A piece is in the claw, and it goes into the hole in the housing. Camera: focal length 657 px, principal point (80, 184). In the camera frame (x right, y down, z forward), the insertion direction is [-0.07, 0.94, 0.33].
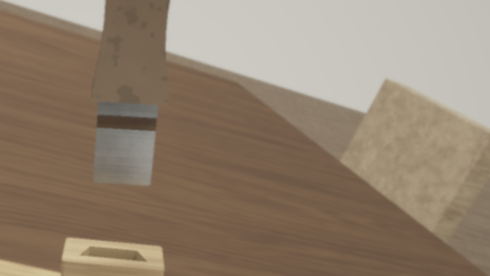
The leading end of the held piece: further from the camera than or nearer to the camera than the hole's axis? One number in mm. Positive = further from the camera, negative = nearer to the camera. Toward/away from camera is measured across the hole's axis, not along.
13.6
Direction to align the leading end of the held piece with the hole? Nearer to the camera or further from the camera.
Nearer
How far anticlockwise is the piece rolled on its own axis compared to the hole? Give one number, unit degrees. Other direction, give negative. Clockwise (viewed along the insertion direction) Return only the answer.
2
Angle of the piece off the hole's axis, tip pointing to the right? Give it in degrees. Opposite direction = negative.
1
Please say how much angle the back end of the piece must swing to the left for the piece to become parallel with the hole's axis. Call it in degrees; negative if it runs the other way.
-1
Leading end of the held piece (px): (121, 181)
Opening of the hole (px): (113, 253)
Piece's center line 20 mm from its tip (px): (128, 91)
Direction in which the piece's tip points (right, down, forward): [-0.05, 0.93, 0.36]
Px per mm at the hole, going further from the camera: 2.1
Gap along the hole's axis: 11.2 mm
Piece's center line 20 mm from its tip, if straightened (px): (130, 91)
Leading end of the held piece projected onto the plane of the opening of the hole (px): (116, 227)
